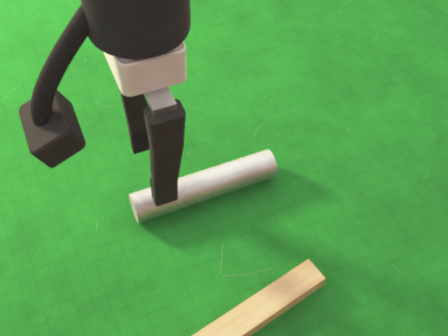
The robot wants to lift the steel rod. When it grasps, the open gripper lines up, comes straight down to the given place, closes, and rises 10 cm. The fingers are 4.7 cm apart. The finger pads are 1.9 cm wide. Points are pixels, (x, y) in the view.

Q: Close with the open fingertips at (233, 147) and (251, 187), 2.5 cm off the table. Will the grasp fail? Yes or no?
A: Yes
